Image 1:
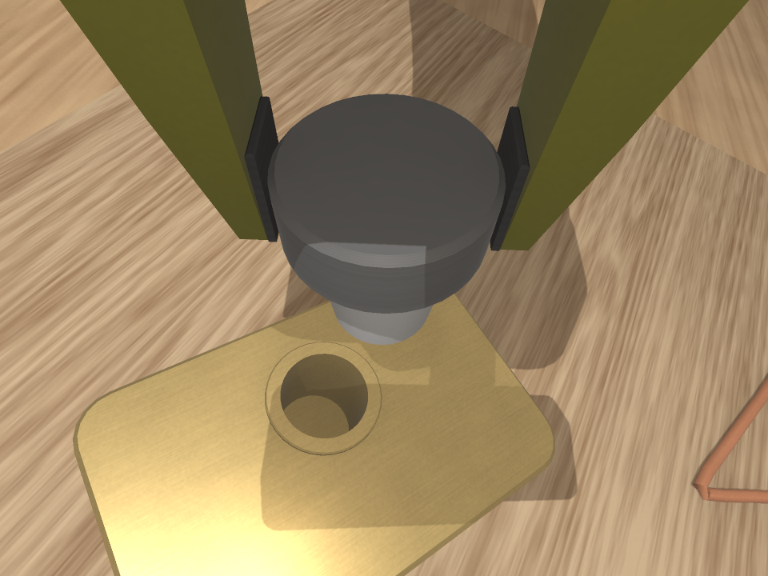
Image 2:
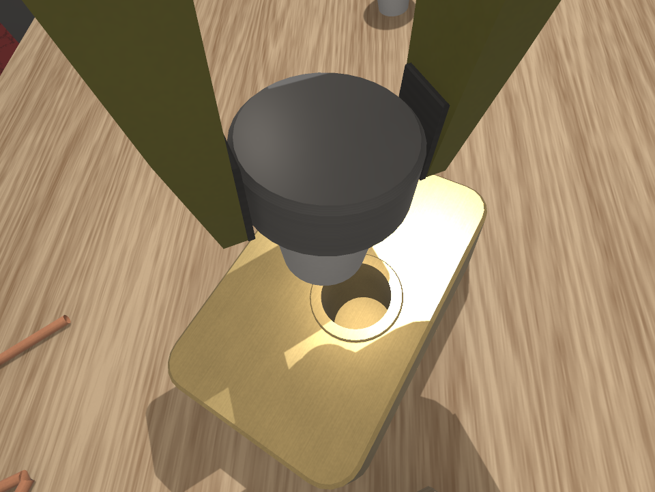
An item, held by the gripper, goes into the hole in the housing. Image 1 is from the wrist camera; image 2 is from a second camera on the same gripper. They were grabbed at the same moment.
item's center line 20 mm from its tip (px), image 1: (384, 231)
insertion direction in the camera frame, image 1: [-0.21, 0.52, 0.83]
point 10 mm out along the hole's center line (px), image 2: (352, 282)
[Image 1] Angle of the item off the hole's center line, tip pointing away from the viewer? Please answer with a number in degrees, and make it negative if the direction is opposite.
+3.2
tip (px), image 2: (323, 249)
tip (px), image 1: (381, 300)
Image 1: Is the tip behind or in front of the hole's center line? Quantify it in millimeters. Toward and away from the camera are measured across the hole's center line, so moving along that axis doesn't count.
behind, 4.4 mm
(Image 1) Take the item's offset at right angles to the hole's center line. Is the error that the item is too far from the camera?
Yes
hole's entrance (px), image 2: (355, 294)
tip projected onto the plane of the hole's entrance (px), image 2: (344, 311)
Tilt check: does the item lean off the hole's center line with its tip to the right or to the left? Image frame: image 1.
right
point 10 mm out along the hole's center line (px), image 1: (329, 379)
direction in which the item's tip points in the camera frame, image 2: [-0.02, 0.53, 0.85]
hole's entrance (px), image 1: (325, 394)
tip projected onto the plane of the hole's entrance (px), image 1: (347, 384)
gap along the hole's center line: 42.3 mm
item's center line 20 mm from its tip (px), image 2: (325, 188)
